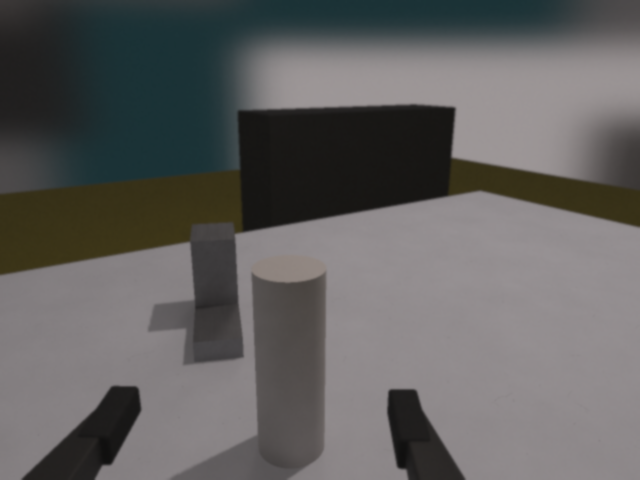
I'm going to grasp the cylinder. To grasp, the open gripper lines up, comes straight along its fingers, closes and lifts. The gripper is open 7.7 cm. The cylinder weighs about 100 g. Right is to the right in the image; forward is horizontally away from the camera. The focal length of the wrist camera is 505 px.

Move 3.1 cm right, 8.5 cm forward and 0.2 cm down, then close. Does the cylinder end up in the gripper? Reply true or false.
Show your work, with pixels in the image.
Open fingertips: (267, 293) and (430, 295)
Their height above the table: 9.6 cm
Way in: a finger hits the cylinder at (265, 289).
Answer: false

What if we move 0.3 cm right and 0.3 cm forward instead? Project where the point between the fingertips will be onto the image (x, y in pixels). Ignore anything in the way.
(275, 395)

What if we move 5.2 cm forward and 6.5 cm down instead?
(280, 452)

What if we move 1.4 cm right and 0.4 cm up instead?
(308, 390)

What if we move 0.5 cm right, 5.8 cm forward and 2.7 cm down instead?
(291, 371)
